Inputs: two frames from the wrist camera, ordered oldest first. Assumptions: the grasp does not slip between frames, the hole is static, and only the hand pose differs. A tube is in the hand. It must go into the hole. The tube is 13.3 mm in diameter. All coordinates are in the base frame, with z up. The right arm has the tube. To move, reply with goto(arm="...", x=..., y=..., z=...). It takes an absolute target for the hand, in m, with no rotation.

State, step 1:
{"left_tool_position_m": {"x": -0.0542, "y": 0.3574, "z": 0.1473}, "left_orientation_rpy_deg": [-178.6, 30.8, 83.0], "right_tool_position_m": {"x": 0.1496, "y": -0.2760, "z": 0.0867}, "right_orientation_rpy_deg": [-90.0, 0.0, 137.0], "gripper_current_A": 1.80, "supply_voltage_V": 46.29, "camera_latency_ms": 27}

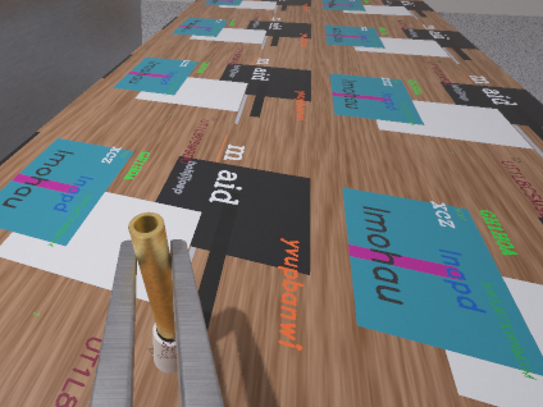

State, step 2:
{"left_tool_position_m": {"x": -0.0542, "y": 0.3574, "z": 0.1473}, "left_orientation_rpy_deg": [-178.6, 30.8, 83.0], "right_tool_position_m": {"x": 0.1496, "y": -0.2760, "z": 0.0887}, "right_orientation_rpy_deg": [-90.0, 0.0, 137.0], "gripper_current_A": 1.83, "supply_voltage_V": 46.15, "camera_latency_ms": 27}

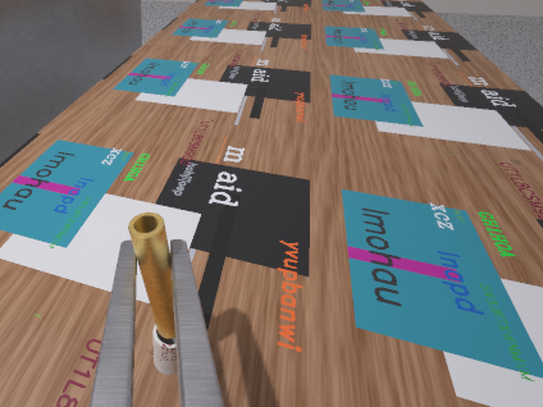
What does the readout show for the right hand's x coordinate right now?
0.1496
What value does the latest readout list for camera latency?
27 ms
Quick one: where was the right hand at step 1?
{"x": 0.1496, "y": -0.2760, "z": 0.0867}
